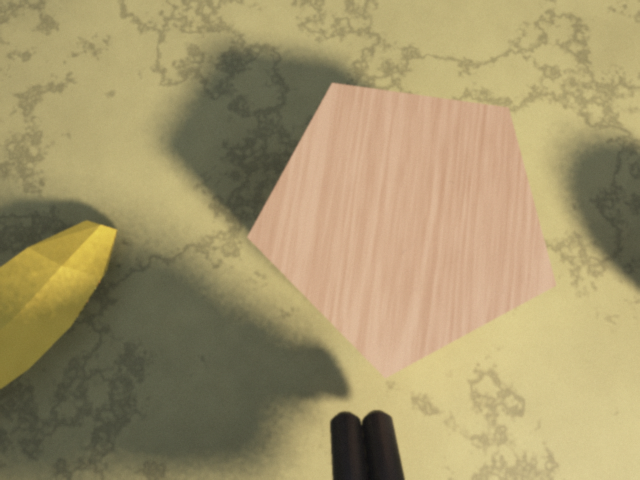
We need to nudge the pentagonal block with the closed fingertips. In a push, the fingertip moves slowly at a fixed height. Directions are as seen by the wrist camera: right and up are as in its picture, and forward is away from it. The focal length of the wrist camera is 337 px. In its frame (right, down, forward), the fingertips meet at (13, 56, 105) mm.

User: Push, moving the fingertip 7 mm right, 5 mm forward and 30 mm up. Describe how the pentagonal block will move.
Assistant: It slides along with almost no turn.

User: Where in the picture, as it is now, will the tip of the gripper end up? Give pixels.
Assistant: (378, 320)
